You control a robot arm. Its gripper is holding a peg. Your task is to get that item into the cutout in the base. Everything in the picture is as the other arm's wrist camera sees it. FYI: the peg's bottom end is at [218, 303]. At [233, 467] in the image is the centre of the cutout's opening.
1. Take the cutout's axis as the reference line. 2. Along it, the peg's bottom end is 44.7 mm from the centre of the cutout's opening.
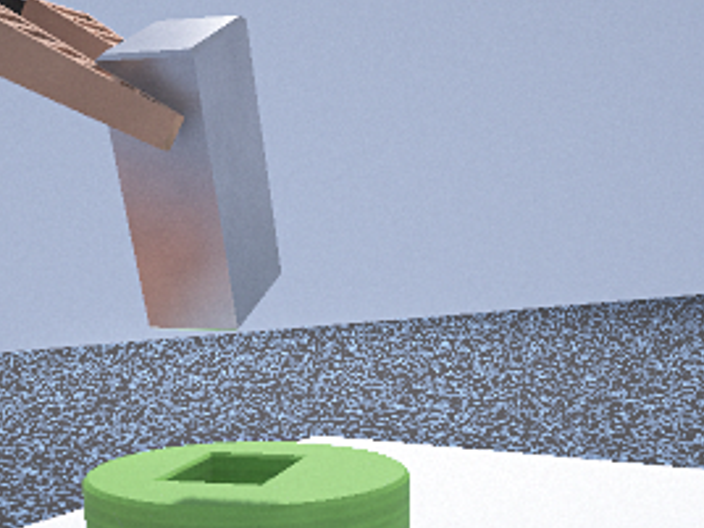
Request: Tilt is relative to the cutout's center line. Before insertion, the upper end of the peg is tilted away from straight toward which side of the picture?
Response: Left

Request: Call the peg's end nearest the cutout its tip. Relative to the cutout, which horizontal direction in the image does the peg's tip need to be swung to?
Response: Left

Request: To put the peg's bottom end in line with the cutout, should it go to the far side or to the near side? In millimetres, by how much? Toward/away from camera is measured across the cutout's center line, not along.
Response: Hard to tell from this view: probably between 0.0 mm and 15.0 mm to the far side. A closer look or another angle would help.

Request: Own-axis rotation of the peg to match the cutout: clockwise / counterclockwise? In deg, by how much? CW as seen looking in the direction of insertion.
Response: counterclockwise, 2°

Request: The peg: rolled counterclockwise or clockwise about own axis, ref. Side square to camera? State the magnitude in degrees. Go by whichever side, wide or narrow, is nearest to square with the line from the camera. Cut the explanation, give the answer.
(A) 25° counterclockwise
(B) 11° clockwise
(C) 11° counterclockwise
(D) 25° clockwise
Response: D

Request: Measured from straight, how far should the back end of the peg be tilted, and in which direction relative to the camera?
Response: 19°, away from the camera

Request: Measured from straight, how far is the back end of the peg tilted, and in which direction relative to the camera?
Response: 19°, toward the camera
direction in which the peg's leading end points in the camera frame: [0.12, 0.85, 0.51]
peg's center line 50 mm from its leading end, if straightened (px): [212, 104]
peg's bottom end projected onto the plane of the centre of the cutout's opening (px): [223, 471]
